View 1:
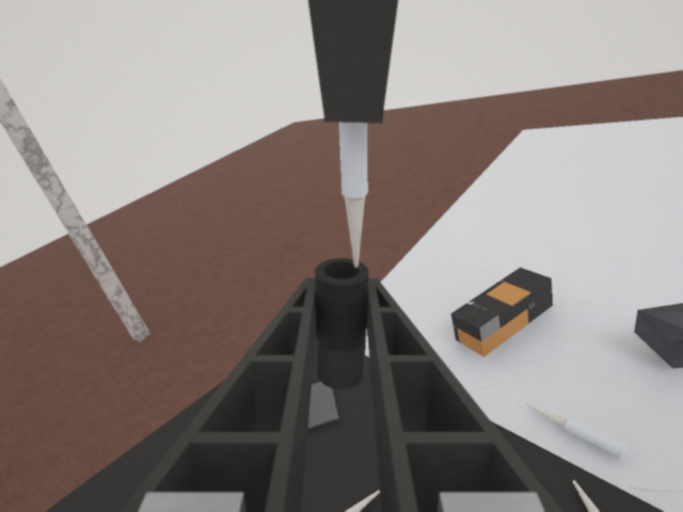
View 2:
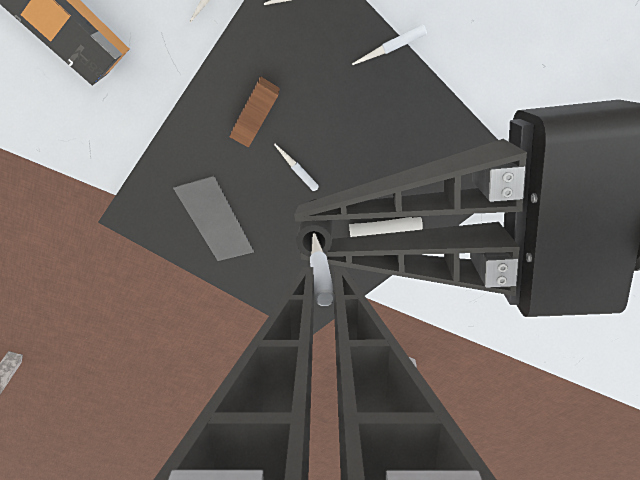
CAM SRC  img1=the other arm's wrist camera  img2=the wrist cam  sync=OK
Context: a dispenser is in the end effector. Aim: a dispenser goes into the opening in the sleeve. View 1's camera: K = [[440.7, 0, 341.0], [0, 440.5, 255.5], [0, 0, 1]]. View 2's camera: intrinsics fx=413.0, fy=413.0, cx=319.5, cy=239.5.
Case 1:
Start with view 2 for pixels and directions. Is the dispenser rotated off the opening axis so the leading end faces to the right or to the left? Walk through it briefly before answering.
Leading end at (314, 234)
50 mm back along its center line: (321, 278)
If it were straight, that would be at (308, 276)
The difference has a component of 14.0 px to the right
At about 2.2 px/mm, that's 14.0 / 2.2 = 6.4 mm
Its back end leans asin(6.4 / 50) = 7° that way, so its leading end points to the left
So: Left
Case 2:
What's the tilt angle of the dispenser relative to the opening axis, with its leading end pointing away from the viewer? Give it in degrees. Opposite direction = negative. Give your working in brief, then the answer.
Leading end at (314, 234)
50 mm back along its center line: (321, 278)
If it were straight, that would be at (308, 276)
The difference has a component of 1.2 px away from the viewer
At about 1.95 px/mm, that's 1.2 / 1.95 = 0.6 mm
Its back end leans asin(0.6 / 50) = 1° that way, so its leading end points toward the viewer
So: -1
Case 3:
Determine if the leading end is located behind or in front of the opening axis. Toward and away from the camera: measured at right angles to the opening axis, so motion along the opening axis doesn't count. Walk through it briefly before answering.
View 2: leading end at (314, 234), opening at (314, 241)
View 1: leading end at (356, 266), opening at (341, 270)
Let g be the gap along the axis, d the offset away from view 2's camera, and s the offset to the right in view 2
s ≈ -0.5 mm
In view 2 it looks -4.1 mm out along the axis: 0.4 g + 0.92 d = -4.1
In view 1 it looks 1.5 mm out along the axis: 0.87 g + 0.12 d - 0.47 s = 1.5
Solving: g = 2.2 mm, d = -5.4 mm
So: In front
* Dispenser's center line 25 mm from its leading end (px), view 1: (354, 206)
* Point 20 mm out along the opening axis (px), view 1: (342, 221)
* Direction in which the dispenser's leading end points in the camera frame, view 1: [0.04, 0.83, 0.56]
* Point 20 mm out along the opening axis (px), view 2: (311, 256)
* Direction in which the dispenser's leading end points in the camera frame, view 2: [-0.08, -0.41, 0.91]
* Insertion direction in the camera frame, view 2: [0.04, -0.39, 0.92]
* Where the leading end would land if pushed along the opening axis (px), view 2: (314, 233)
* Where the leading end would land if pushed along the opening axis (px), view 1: (356, 271)
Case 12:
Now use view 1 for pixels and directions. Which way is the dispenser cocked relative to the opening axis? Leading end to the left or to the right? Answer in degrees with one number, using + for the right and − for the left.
+2
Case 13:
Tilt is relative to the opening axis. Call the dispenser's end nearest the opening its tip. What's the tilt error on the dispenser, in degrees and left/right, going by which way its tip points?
2° right
